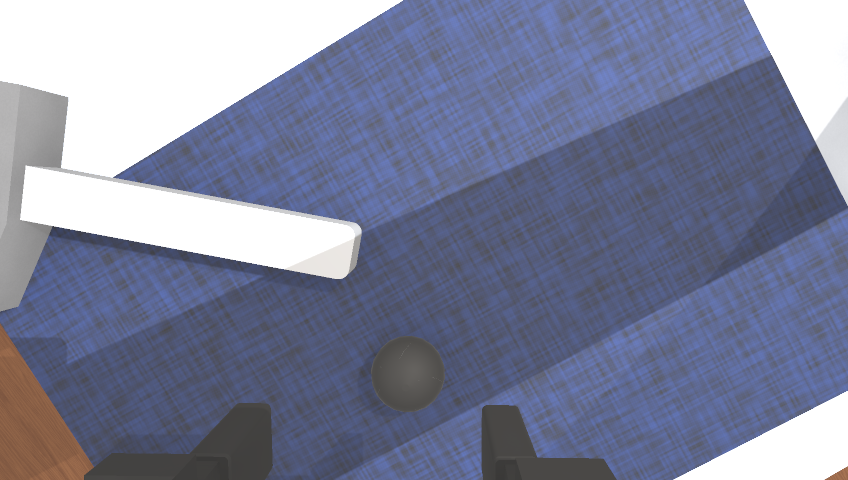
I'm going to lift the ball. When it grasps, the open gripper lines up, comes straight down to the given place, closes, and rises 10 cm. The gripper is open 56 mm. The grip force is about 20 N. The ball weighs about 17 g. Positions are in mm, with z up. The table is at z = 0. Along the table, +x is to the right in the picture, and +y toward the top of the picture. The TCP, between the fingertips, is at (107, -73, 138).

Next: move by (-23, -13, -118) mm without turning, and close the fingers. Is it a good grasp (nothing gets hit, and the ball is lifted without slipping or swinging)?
No.

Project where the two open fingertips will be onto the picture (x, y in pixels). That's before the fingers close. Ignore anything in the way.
(305, 347) and (414, 347)

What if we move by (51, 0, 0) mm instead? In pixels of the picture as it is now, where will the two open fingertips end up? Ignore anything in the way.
(461, 438) and (674, 440)

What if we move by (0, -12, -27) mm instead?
(301, 429) and (473, 431)

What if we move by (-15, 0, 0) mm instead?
(216, 435) and (424, 437)

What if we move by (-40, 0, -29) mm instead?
(182, 391) and (351, 392)

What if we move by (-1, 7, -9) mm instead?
(278, 395) and (474, 397)
